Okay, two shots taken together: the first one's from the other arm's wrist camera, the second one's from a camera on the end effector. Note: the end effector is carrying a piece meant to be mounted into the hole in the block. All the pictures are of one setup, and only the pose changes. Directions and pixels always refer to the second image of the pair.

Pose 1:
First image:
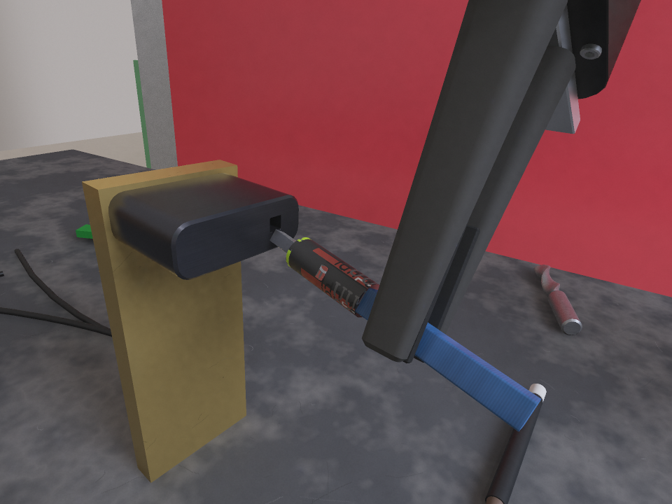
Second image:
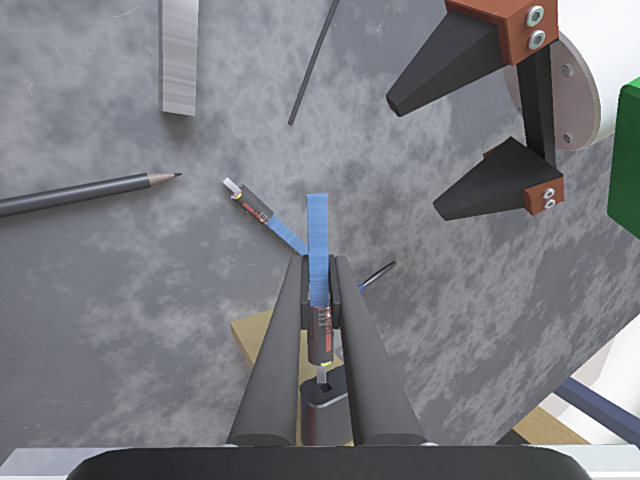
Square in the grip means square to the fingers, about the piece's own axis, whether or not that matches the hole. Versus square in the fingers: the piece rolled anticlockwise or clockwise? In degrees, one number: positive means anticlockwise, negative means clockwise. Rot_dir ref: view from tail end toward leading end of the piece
-0.1

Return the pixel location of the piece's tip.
x=321, y=380

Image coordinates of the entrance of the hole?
x=325, y=387

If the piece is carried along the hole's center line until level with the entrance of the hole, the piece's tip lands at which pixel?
x=321, y=381

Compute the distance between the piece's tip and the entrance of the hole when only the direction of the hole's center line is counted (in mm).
0.5 mm

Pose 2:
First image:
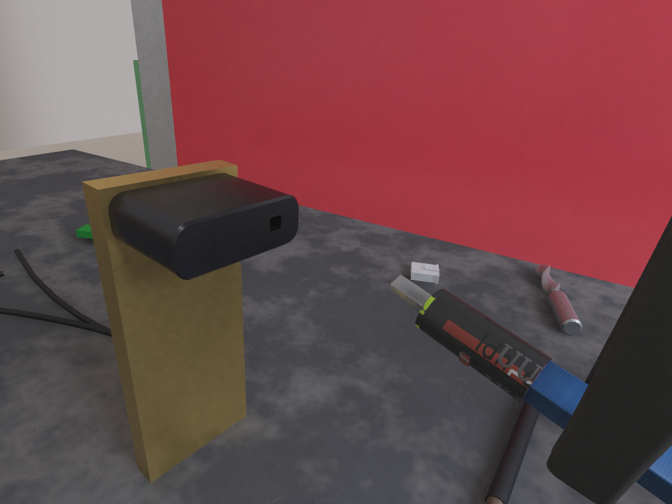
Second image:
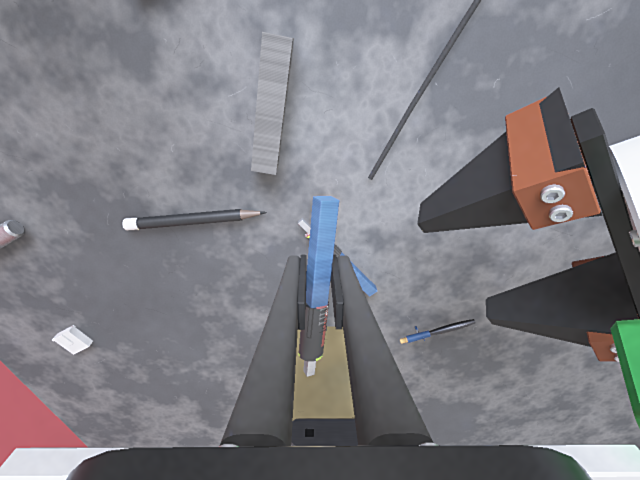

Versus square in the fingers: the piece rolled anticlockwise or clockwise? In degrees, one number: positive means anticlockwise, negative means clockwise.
26.0

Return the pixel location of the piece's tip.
x=308, y=372

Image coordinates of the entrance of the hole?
x=309, y=432

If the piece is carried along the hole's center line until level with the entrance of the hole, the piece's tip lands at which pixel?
x=309, y=426

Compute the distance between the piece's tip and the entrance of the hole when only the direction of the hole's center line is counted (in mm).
44.3 mm

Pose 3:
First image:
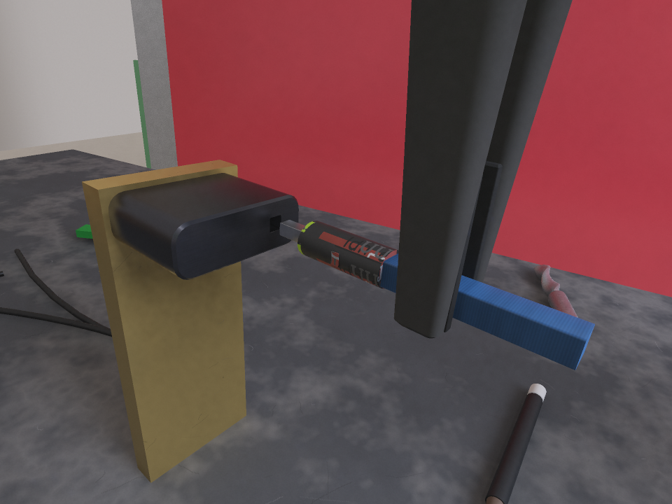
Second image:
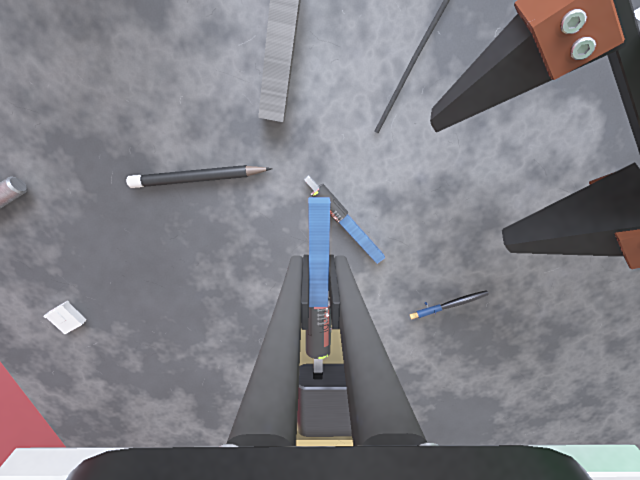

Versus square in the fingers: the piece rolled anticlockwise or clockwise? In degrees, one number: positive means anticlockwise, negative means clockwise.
0.0

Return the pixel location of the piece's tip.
x=318, y=369

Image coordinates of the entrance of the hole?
x=317, y=375

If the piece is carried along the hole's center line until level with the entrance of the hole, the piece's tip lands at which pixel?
x=317, y=375

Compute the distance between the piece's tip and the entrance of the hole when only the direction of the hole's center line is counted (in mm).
3.9 mm

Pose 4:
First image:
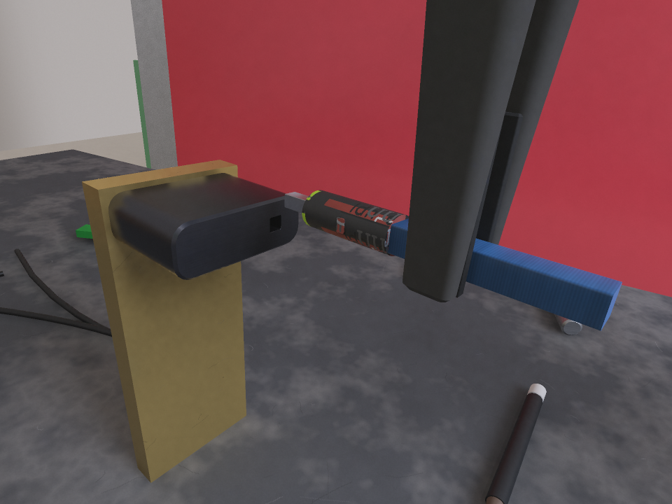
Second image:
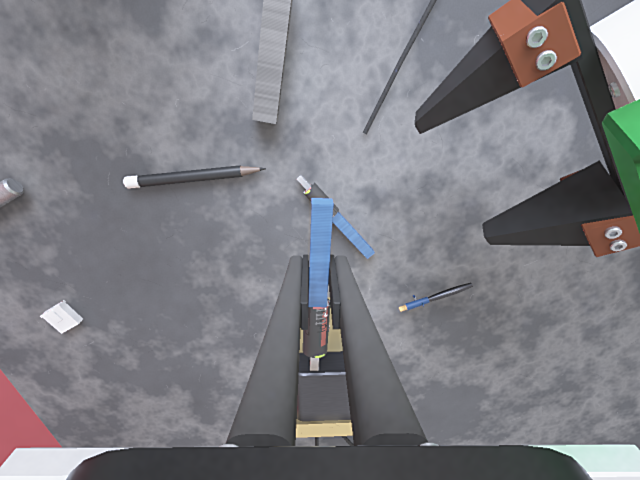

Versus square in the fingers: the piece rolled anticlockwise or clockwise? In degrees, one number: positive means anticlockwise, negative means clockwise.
0.0

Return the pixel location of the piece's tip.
x=314, y=367

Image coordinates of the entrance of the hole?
x=313, y=362

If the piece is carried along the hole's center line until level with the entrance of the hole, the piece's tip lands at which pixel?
x=314, y=376

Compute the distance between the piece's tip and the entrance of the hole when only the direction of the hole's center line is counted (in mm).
5.7 mm

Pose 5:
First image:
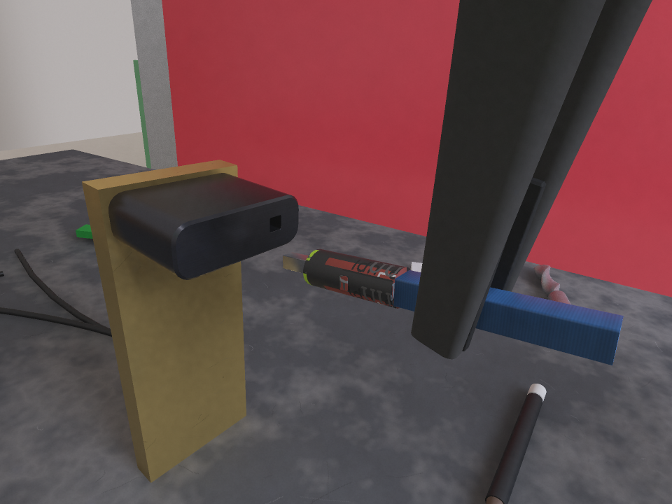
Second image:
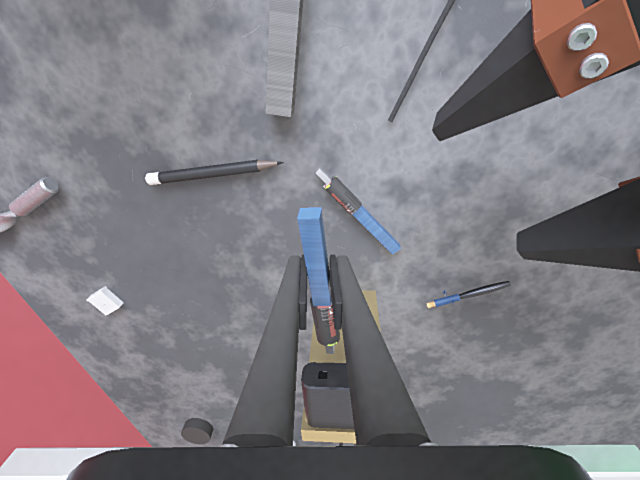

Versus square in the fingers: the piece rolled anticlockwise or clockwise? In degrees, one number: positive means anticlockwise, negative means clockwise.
-7.6

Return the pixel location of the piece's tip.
x=330, y=350

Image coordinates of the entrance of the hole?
x=322, y=374

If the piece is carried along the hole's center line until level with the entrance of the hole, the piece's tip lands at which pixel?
x=331, y=362

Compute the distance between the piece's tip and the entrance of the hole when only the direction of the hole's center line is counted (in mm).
9.3 mm
